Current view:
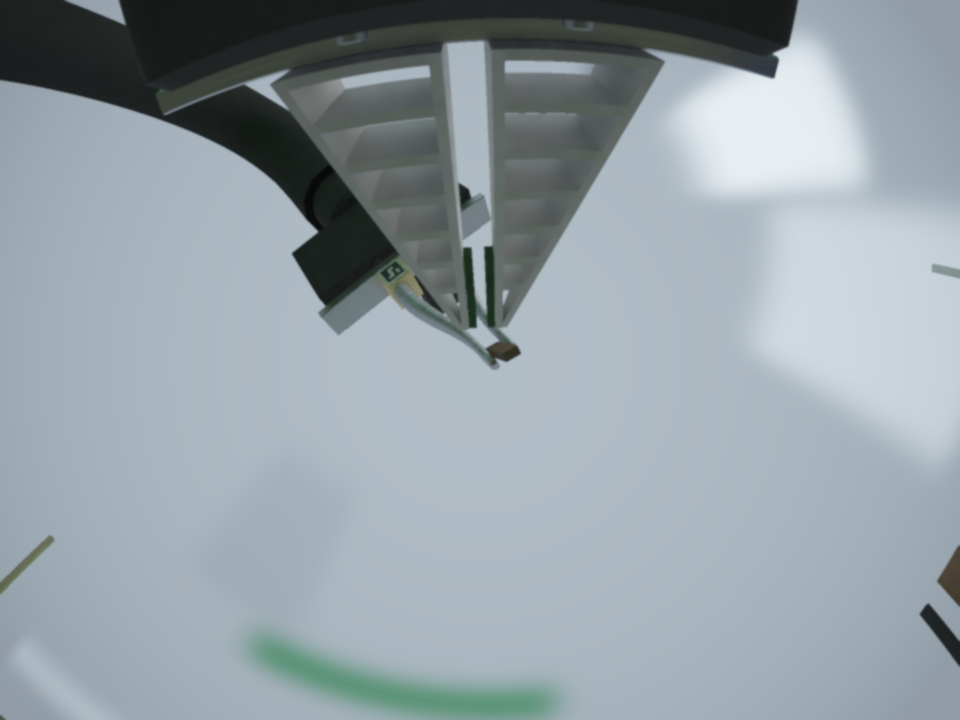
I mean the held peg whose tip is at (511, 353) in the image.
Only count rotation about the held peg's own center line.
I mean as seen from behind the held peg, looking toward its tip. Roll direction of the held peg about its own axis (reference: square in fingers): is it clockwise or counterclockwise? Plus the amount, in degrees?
Counterclockwise, 10°
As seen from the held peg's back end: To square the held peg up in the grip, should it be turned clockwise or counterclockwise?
Clockwise
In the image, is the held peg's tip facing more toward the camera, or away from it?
Toward
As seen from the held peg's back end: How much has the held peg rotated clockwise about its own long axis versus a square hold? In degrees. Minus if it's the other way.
-10
